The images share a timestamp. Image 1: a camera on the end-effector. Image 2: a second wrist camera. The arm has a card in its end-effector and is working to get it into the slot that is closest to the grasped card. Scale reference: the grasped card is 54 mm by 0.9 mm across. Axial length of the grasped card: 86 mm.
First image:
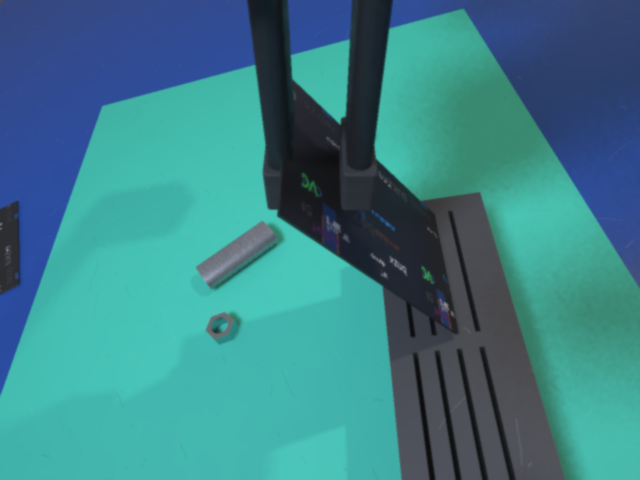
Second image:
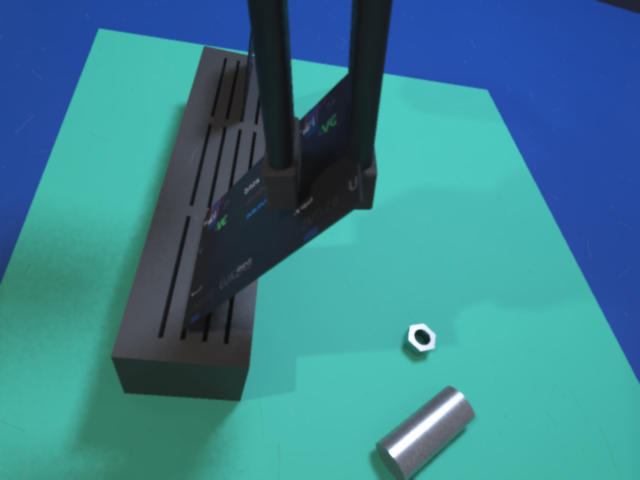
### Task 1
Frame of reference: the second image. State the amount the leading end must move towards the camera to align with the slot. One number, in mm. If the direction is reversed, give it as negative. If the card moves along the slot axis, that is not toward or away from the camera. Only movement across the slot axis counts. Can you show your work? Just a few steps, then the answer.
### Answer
The second image: leading end at [196, 265], slot at [195, 273]
The first image: leading end at [443, 268], slot at [442, 267]
Let g be the gap along the axis, d the offset away from the second image's camera, and s the offset to the right in the second image
s ≈ 0.2 mm
In the second image it looks 2.9 mm out along the axis: 0.53 g + 0.85 d = 2.9
In the first image it looks -0.3 mm out along the axis: 0.53 g - 0.81 d - 0.25 s = -0.3
Solving: g = 2.4 mm, d = 1.9 mm
Answer: 1.9
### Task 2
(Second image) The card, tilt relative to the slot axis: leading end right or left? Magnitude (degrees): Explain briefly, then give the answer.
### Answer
Leading end at [196, 265]
50 mm back along its center line: [275, 197]
If it were straight, that would be at [197, 172]
The difference has a component of 78.4 px right
At about 3.33 px/mm, that's 78.4 / 3.33 = 23.5 mm
Its upper end leans asin(23.5 / 50) = 28° that way, so its leading end points left
Answer: 28° left
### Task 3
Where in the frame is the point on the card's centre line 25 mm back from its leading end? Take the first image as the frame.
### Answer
[408, 239]
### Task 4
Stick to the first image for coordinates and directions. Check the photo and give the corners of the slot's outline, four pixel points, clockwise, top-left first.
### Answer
[430, 214], [434, 214], [458, 331], [453, 332]
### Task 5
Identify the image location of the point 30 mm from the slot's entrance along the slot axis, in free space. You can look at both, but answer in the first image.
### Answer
[442, 219]
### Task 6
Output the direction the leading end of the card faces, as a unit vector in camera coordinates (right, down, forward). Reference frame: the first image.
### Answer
[0.66, 0.44, 0.61]
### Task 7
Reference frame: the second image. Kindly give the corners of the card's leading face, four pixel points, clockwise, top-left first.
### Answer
[205, 214], [207, 215], [185, 326], [183, 326]
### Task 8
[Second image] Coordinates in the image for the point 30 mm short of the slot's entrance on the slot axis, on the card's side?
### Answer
[196, 224]
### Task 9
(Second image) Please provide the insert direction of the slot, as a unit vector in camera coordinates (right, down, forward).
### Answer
[-0.22, 0.59, 0.78]
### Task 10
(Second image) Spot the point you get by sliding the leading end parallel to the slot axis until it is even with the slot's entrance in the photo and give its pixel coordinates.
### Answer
[196, 269]
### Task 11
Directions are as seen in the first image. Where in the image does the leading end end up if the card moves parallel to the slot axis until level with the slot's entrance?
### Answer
[443, 271]
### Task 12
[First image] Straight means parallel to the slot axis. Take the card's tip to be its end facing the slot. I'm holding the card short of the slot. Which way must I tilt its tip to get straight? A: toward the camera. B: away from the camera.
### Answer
A
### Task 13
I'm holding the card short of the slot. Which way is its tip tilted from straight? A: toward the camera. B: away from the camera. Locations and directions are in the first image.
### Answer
B
